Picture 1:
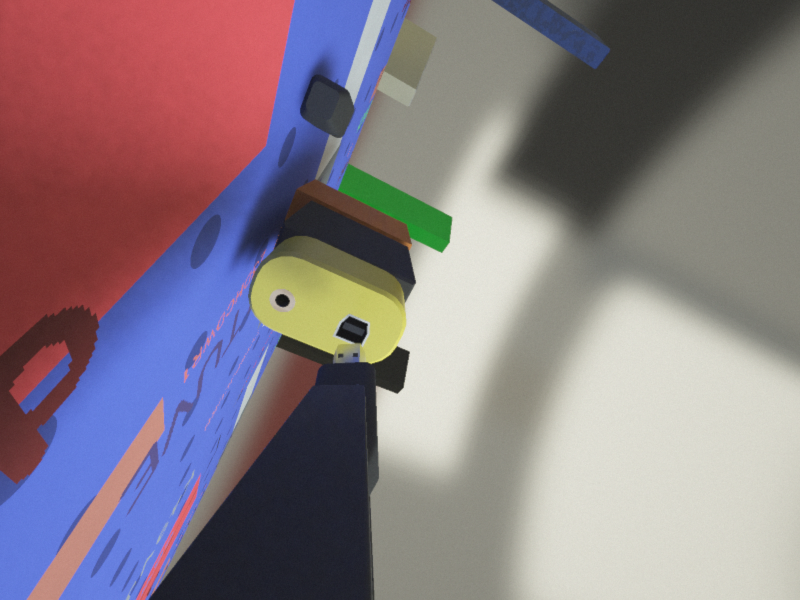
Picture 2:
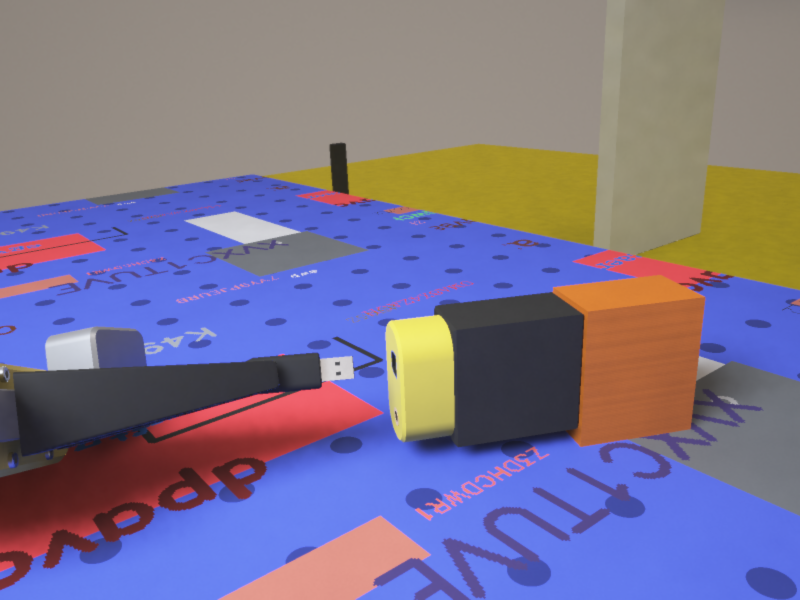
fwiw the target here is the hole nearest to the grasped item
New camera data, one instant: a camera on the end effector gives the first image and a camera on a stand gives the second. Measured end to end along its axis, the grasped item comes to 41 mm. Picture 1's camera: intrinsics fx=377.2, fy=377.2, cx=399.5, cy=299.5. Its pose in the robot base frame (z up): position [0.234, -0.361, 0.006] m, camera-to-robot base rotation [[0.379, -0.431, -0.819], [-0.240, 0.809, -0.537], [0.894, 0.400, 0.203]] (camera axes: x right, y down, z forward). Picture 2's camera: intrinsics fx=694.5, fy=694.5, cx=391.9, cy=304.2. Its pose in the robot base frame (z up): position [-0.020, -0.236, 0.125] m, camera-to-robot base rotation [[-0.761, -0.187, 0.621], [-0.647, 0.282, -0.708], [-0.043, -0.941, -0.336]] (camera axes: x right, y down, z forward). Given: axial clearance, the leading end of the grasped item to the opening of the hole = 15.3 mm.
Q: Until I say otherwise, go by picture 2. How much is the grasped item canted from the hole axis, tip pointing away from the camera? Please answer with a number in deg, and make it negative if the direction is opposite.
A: +1
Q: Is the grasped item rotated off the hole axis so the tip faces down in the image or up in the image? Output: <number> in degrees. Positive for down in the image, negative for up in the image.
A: +2
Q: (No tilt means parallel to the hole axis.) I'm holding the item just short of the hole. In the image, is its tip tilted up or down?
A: Down
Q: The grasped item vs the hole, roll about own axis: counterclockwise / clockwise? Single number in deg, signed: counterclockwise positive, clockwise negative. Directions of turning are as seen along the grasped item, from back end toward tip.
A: +27
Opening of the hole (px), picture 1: [353, 330]
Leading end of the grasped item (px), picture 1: [350, 355]
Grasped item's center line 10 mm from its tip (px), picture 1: [348, 378]
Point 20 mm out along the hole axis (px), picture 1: [347, 367]
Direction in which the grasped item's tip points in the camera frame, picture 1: [-0.08, -0.40, 0.91]
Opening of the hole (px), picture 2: [393, 363]
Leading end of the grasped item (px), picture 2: [352, 367]
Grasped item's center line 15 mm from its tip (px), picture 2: [311, 371]
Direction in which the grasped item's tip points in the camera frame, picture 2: [0.98, -0.07, 0.20]
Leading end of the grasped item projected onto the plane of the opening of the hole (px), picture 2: [393, 362]
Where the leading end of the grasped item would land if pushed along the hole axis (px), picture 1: [354, 328]
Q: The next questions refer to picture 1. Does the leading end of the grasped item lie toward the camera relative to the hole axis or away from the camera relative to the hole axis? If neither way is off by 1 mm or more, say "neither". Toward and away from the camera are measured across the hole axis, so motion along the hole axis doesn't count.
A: neither
